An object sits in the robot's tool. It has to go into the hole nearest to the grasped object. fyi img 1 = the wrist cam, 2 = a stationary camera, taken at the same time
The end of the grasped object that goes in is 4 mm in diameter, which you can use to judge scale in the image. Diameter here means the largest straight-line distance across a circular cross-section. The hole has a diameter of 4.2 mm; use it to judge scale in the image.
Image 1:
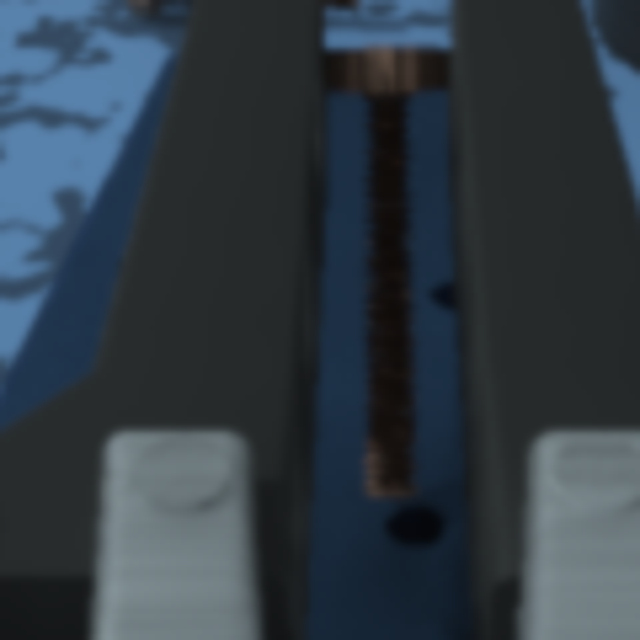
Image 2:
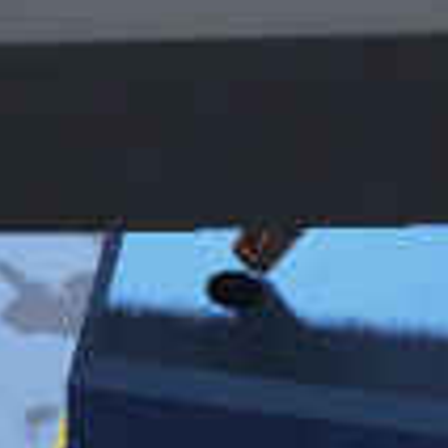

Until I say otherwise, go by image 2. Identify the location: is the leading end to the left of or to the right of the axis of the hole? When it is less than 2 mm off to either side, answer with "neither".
neither
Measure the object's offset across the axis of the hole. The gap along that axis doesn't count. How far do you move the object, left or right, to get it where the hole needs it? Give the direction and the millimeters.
1.0 mm left
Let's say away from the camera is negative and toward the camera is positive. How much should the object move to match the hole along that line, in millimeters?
+1.8 mm
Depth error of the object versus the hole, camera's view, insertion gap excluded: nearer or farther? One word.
farther
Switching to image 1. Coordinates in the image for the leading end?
(392, 493)
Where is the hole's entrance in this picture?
(416, 523)
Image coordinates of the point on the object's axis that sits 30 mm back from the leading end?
(387, 76)
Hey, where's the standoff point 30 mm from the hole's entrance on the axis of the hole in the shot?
(420, 176)
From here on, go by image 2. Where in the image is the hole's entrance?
(235, 289)
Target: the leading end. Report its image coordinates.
(250, 256)
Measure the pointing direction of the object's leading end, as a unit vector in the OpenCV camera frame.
[-0.48, 0.61, 0.63]
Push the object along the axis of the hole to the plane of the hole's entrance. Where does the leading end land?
(249, 275)
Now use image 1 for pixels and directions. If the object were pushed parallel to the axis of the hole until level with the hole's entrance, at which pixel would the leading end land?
(392, 513)
